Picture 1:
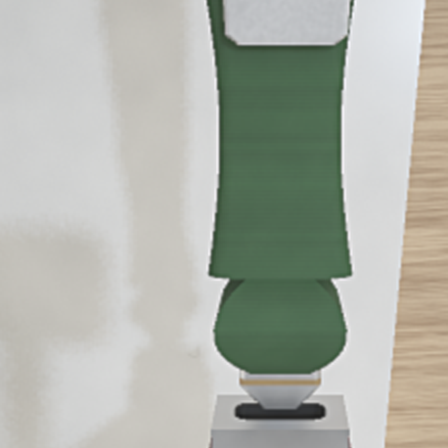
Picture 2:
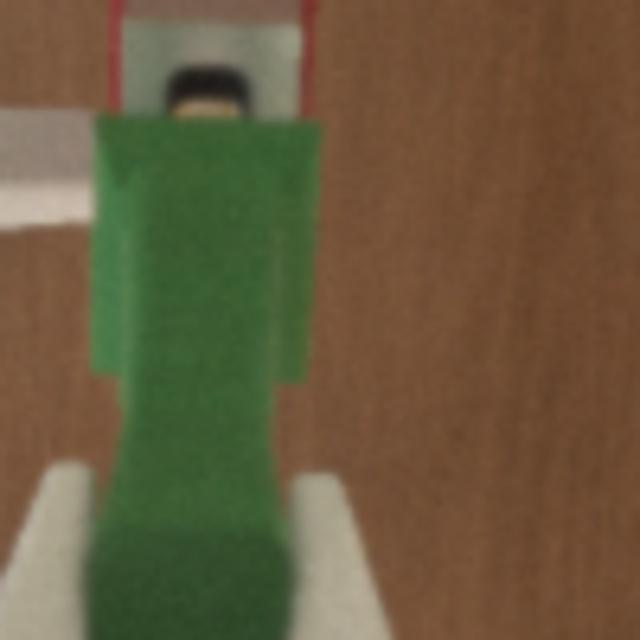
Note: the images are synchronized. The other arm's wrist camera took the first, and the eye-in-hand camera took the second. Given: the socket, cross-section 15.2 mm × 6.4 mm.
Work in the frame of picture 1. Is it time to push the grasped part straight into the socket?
Yes. It's lined up and straight, so push it straight in.
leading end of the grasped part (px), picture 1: [280, 406]
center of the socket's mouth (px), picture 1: [280, 411]
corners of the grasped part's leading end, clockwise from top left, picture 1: [263, 404], [296, 404], [297, 409], [263, 409]
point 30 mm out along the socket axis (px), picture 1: [280, 239]
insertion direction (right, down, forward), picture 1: [0.00, 0.91, 0.42]
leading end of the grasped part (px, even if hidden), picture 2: [206, 157]
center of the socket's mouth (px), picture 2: [206, 153]
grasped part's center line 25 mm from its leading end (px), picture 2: [200, 305]
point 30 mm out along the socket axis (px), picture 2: [199, 333]
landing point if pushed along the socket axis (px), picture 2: [206, 153]
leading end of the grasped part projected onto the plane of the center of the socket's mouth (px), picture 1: [280, 411]
